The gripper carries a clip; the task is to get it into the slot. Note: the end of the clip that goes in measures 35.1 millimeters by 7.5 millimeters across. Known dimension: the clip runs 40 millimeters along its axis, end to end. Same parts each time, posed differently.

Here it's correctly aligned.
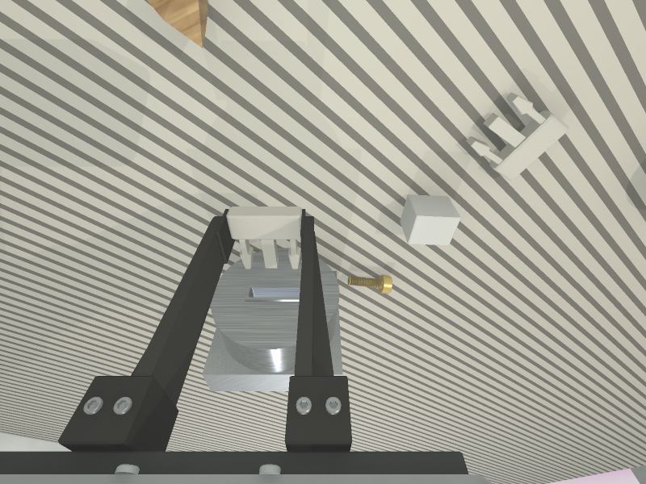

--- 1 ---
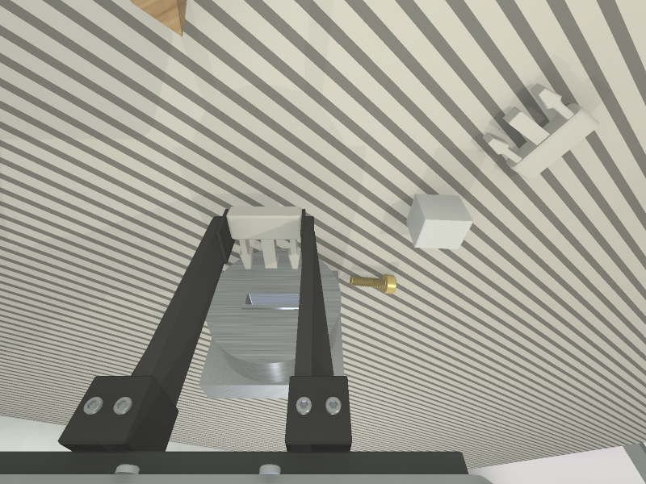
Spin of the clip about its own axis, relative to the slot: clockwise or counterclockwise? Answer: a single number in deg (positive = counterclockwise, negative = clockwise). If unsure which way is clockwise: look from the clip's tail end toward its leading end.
0
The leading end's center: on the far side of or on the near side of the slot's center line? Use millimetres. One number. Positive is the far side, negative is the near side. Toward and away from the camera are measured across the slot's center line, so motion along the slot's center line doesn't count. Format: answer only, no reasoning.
+10.7
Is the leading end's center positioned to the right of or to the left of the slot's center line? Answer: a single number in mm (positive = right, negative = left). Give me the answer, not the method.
+2.4
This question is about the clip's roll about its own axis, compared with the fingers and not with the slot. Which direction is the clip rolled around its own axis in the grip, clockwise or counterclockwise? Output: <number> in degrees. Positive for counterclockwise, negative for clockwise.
0
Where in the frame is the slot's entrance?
(274, 298)
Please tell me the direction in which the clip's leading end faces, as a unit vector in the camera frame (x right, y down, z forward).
[0.00, 0.78, 0.63]

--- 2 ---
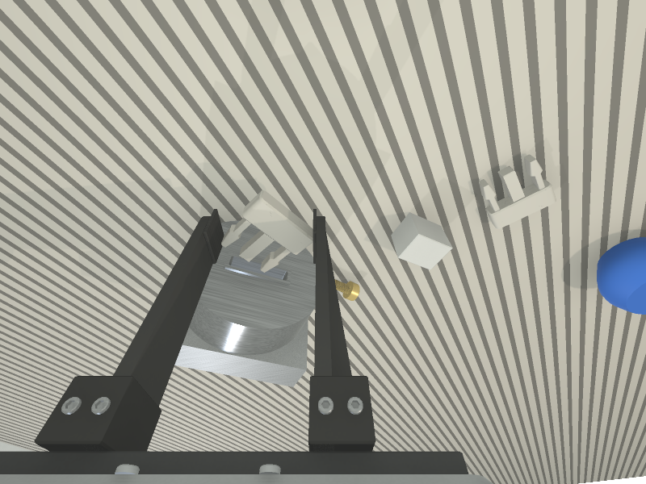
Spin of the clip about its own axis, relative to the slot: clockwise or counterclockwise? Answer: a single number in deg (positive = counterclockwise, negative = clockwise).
0
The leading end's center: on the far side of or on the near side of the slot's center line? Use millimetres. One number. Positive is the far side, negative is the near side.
+0.1
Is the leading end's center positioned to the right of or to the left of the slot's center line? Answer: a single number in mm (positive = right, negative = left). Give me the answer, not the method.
-10.9
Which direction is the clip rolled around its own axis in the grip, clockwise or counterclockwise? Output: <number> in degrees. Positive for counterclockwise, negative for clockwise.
+1
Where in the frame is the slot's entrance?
(259, 268)
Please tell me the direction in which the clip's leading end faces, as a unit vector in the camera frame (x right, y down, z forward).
[-0.72, 0.56, 0.42]

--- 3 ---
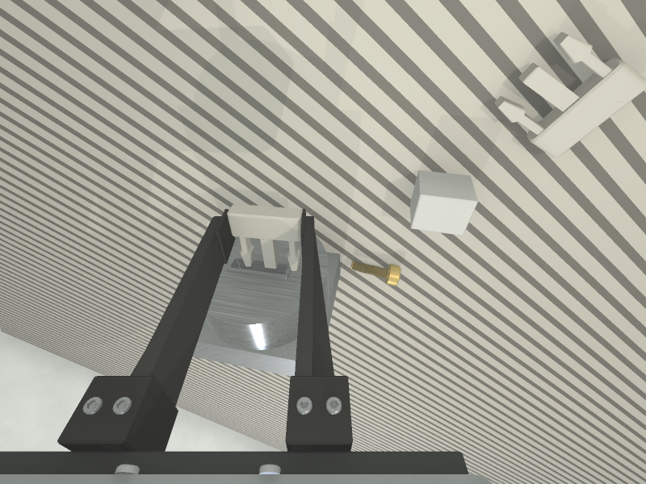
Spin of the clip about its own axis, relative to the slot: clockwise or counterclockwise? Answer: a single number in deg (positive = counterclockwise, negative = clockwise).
+5
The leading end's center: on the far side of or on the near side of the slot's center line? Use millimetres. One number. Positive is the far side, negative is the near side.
-4.5
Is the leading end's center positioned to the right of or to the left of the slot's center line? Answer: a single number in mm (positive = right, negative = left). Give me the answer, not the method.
+7.9
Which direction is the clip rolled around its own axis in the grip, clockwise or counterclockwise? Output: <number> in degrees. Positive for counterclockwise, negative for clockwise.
-7
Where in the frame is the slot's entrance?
(259, 266)
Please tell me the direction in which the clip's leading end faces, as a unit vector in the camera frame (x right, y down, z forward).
[0.00, 0.78, 0.63]

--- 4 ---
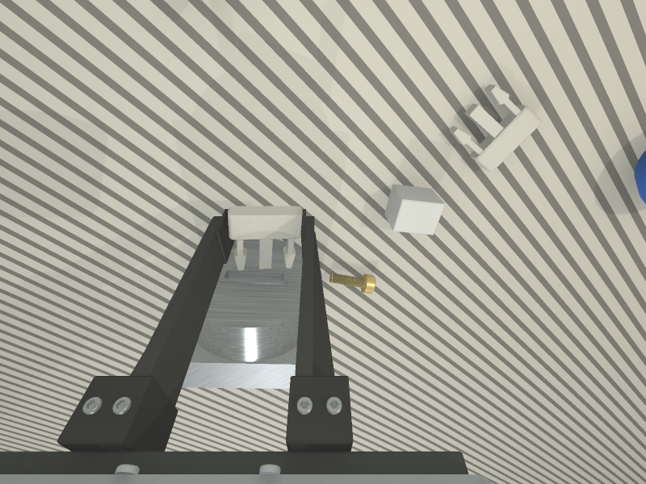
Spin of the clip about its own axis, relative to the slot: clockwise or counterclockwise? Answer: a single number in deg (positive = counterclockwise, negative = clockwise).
+10
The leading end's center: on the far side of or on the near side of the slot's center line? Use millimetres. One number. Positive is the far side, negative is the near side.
-1.4
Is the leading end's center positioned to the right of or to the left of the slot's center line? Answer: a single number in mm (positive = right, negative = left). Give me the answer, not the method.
+6.3
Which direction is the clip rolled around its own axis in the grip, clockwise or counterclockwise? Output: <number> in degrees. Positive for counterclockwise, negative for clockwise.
+11
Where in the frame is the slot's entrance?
(254, 275)
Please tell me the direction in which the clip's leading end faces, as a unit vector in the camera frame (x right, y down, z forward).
[-0.13, 0.79, 0.60]

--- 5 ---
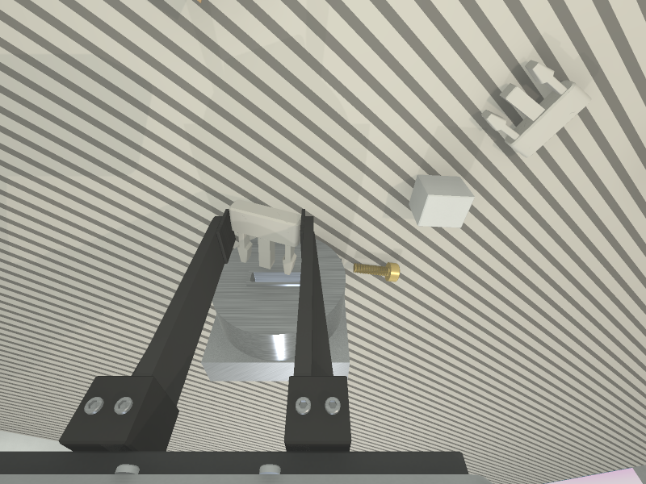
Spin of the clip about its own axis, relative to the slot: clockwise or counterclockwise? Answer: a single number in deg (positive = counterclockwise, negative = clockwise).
-16
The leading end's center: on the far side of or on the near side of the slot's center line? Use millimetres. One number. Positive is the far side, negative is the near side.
+1.8
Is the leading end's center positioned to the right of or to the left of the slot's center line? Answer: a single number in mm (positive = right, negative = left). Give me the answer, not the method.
-6.2
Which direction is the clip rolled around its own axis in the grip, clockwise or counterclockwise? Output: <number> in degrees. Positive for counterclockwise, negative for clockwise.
-16
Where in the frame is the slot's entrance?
(279, 276)
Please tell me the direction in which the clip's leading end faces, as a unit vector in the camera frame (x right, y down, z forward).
[-0.09, 0.77, 0.63]

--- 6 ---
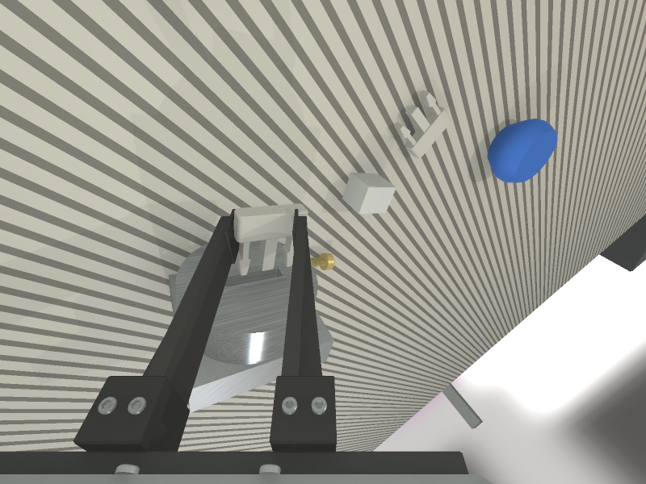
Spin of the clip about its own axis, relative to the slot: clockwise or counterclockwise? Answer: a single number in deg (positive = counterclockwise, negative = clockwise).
+1
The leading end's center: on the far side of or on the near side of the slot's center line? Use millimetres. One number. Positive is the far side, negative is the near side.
-1.1
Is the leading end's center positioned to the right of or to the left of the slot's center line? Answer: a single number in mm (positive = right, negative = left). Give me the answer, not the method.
+6.3
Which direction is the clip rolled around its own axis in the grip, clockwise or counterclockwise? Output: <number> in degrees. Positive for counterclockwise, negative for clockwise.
+29
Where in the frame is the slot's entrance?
(253, 276)
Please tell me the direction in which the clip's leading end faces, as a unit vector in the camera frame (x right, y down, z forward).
[-0.20, 0.82, 0.54]

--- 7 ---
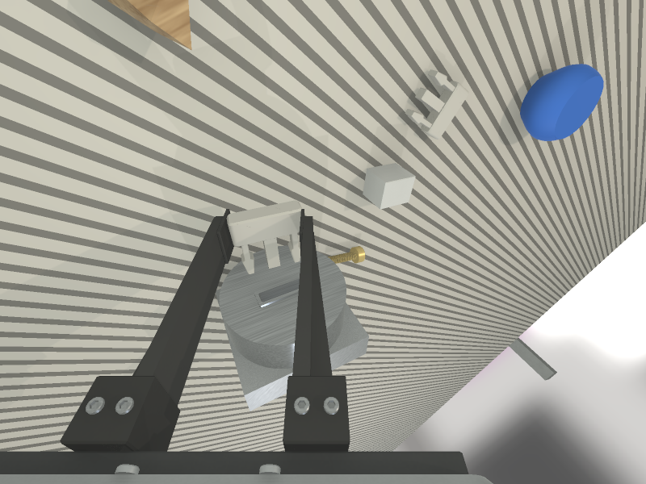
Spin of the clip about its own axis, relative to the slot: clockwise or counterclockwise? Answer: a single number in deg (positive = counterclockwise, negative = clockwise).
-7
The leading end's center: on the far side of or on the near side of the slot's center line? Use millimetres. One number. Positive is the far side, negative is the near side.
-0.9
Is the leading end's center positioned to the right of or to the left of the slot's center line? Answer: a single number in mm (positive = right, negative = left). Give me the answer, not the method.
-5.7
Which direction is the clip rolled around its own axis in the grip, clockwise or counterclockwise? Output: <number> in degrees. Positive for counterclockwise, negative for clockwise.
+19
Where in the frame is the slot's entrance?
(285, 288)
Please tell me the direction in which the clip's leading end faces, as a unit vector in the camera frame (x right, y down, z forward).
[0.02, 0.76, 0.65]
